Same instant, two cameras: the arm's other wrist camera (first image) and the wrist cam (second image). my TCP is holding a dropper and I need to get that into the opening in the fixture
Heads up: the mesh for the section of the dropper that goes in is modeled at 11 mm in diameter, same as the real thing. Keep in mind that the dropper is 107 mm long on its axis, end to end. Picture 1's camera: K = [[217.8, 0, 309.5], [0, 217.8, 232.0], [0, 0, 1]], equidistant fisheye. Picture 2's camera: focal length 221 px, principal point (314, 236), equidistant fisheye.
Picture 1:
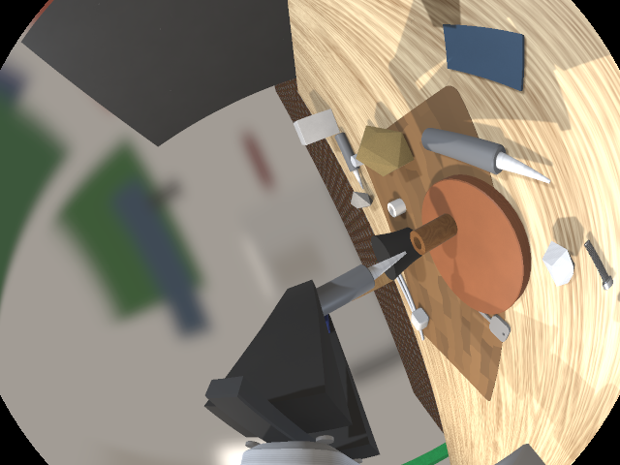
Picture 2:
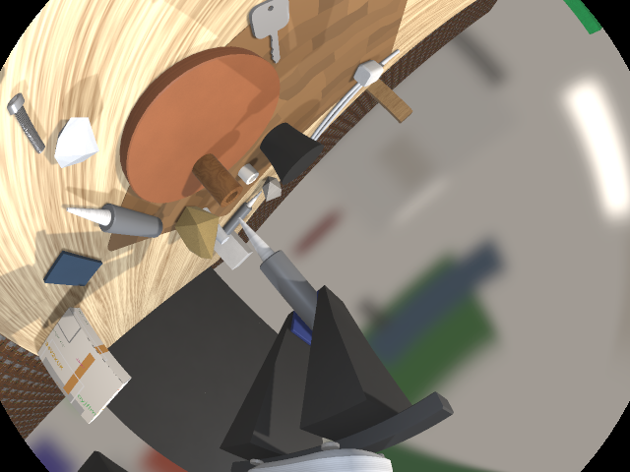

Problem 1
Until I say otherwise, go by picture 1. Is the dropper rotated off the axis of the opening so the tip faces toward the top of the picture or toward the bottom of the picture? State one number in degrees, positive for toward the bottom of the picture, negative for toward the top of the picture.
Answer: -4
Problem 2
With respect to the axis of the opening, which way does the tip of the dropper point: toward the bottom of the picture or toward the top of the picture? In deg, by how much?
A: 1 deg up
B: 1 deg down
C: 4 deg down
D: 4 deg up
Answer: D
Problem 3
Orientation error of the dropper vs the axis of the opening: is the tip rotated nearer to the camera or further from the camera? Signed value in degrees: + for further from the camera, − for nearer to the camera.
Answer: 10
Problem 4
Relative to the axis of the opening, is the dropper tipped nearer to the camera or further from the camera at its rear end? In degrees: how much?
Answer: 10 deg nearer
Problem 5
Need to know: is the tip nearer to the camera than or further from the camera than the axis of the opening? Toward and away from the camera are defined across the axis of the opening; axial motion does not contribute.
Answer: Nearer
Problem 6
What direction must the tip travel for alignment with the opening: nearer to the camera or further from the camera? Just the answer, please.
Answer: Further
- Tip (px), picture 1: (405, 252)
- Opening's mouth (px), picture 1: (417, 243)
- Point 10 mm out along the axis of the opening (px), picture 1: (408, 248)
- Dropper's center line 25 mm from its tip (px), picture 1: (380, 268)
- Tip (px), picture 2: (239, 218)
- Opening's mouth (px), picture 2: (231, 196)
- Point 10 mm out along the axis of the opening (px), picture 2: (240, 206)
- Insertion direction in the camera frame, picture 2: [-0.69, -0.72, -0.06]
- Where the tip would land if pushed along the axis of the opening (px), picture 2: (223, 200)
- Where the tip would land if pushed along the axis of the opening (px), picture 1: (423, 242)
